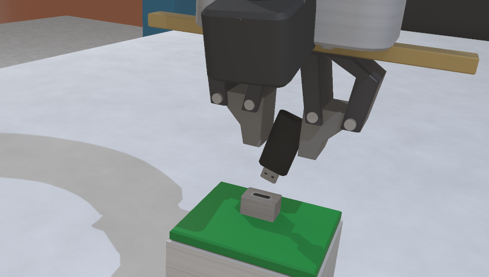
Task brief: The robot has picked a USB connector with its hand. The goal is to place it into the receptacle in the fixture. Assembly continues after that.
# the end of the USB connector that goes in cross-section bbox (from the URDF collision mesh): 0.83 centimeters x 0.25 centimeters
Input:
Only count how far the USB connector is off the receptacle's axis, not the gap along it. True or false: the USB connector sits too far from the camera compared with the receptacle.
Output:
True
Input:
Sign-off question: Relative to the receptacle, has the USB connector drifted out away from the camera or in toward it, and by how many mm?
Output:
Out away from the camera, 4 mm
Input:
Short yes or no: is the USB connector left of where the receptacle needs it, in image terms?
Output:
No
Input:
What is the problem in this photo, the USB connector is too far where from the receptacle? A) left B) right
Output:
B
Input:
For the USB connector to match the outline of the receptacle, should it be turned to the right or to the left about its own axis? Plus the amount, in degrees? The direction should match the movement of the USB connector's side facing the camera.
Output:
right, 1°
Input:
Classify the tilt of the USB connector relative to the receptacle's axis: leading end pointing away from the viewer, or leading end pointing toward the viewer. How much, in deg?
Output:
away, 10°
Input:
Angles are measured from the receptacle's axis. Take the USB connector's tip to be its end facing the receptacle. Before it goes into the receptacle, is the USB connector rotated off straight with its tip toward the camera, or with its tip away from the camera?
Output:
It's rotated with its tip away from the camera.
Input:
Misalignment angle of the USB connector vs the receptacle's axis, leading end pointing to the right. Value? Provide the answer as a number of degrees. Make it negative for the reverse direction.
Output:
-14
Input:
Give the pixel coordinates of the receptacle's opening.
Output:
(261,195)
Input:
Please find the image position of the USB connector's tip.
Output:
(267,179)
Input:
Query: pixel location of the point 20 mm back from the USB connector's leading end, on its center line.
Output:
(281,146)
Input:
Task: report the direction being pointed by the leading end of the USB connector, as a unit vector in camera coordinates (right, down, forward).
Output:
[-0.29, 0.79, 0.54]
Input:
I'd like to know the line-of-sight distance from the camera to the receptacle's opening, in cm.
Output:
22.7 cm
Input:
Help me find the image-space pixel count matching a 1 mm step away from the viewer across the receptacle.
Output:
1.0
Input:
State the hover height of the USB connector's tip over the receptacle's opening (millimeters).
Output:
7 mm
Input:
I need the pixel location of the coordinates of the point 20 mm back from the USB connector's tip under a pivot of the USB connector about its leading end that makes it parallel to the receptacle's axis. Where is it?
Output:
(271,140)
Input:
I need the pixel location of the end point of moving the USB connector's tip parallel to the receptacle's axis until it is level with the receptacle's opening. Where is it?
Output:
(266,192)
